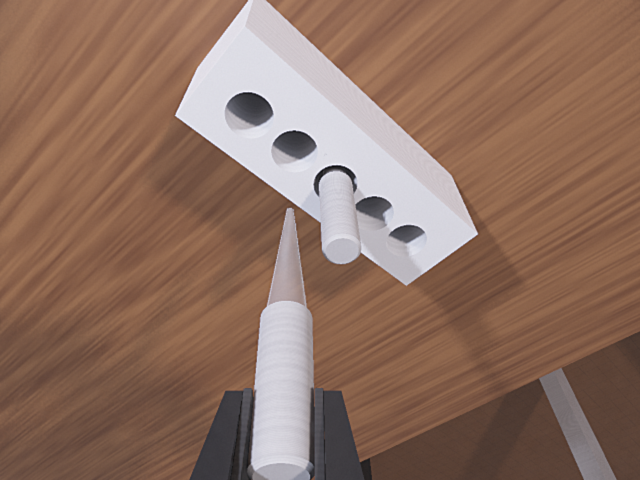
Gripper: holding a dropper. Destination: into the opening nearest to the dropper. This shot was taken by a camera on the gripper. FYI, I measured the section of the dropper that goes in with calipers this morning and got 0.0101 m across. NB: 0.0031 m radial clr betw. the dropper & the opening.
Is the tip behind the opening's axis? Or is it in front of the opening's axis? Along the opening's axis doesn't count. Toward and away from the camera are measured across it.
Behind
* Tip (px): (290, 210)
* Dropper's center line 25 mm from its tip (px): (288, 263)
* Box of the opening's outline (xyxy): [271, 130, 317, 172]
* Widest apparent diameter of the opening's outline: 47 px
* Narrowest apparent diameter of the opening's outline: 42 px
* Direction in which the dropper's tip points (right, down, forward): [-0.02, -0.63, 0.77]
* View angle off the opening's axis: 28 degrees
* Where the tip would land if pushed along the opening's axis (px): (291, 160)
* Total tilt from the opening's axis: 0 degrees
